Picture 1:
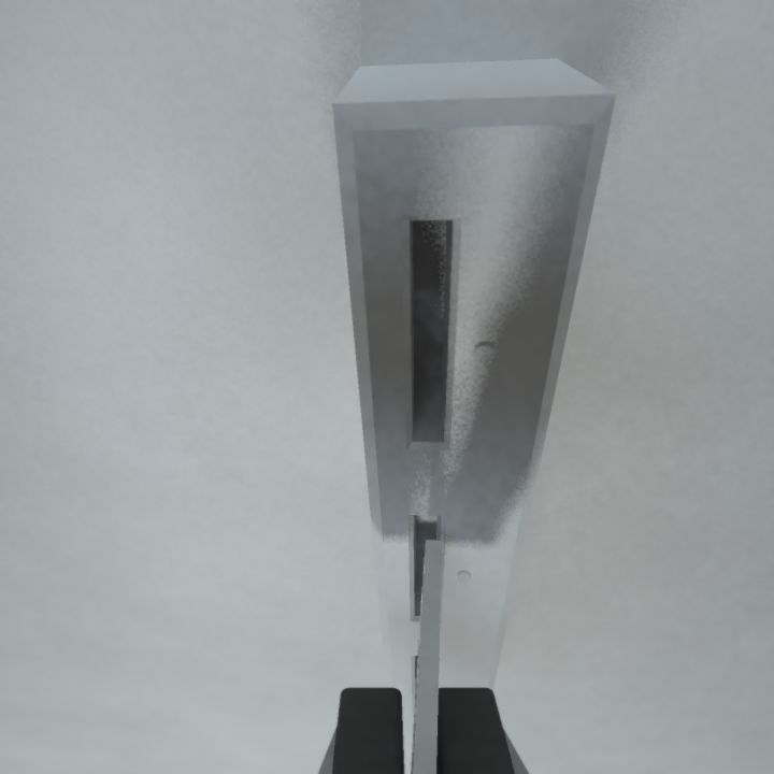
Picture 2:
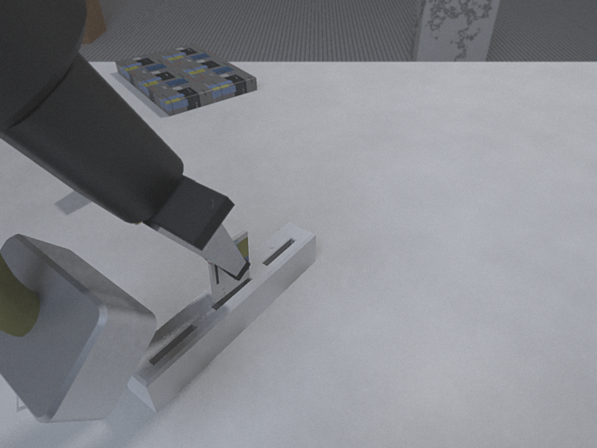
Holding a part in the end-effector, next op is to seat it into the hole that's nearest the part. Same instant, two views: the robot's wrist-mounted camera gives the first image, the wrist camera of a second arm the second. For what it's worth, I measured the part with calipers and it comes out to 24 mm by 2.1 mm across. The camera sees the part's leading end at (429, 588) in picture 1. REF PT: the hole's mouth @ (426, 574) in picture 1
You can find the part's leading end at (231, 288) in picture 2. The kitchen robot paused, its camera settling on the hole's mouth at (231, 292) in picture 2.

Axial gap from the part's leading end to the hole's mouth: 1.7 mm

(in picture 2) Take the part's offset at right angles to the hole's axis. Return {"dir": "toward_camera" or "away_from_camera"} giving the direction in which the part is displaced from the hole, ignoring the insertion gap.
{"dir": "away_from_camera"}
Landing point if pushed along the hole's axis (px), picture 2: (232, 291)

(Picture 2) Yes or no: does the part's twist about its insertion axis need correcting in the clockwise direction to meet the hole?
No
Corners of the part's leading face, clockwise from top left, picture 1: (425, 538), (442, 539), (432, 629), (419, 627)
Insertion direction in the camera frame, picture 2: [0.01, 0.78, 0.63]
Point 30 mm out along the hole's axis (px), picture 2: (224, 249)
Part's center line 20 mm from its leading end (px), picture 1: (422, 755)
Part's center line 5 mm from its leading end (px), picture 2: (231, 282)
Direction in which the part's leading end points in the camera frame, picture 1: [0.10, -0.64, 0.77]
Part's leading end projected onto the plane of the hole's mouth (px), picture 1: (429, 577)
